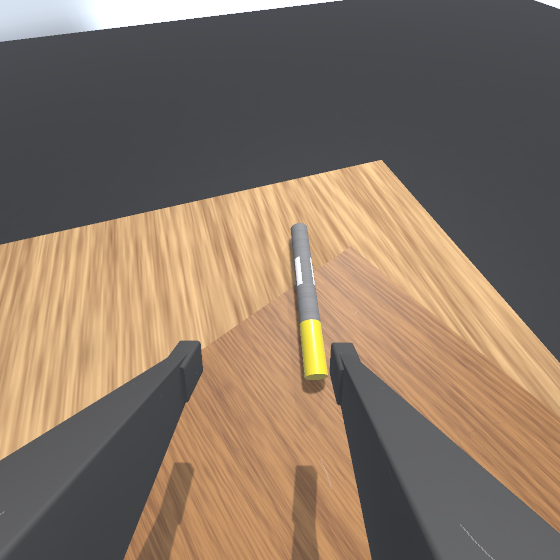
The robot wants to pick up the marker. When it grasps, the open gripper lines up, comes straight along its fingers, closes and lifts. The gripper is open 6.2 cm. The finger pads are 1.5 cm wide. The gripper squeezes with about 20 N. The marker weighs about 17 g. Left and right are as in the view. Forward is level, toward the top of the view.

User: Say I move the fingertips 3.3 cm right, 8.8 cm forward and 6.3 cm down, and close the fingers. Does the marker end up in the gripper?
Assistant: Yes

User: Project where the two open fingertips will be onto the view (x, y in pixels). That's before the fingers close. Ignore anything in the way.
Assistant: [275, 278] and [349, 279]
